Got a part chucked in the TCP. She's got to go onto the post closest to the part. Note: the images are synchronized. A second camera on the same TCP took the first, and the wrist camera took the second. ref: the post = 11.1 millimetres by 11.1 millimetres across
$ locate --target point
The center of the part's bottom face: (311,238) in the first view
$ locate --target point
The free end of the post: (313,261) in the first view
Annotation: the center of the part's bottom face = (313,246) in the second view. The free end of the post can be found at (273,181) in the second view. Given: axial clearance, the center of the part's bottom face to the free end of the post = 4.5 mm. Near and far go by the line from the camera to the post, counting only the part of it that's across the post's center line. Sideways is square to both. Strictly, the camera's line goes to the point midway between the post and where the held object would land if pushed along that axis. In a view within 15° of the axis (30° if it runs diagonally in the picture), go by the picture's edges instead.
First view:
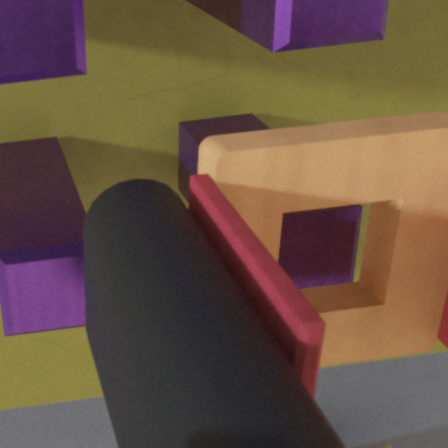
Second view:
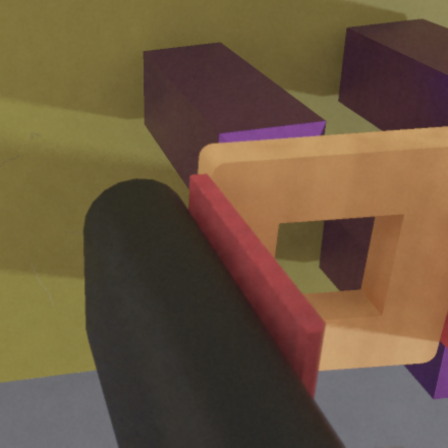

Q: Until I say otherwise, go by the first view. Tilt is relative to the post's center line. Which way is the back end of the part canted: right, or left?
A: It's canted right.

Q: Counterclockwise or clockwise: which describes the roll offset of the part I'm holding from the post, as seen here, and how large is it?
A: Clockwise, 2°.

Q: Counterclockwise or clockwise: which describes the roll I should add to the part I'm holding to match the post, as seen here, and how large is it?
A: Counterclockwise, 2°.

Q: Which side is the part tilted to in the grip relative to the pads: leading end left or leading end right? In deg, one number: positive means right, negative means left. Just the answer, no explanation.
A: -3

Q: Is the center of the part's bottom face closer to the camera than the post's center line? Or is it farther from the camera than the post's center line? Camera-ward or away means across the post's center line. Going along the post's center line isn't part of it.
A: closer

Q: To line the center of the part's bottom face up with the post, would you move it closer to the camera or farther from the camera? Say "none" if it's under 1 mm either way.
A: farther

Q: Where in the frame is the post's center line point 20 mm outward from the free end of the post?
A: (419,379)

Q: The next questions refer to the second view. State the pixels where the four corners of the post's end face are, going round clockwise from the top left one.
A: (233,146), (319,136), (311,213), (229,223)

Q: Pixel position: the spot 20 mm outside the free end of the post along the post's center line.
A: (375,288)

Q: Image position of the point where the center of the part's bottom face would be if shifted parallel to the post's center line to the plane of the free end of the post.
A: (294,225)

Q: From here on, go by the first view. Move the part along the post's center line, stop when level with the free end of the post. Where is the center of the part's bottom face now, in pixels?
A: (292,219)

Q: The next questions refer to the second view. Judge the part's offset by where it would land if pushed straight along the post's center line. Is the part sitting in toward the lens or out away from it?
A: out

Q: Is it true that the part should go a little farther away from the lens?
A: No

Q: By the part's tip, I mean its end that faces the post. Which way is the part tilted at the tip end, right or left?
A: Right
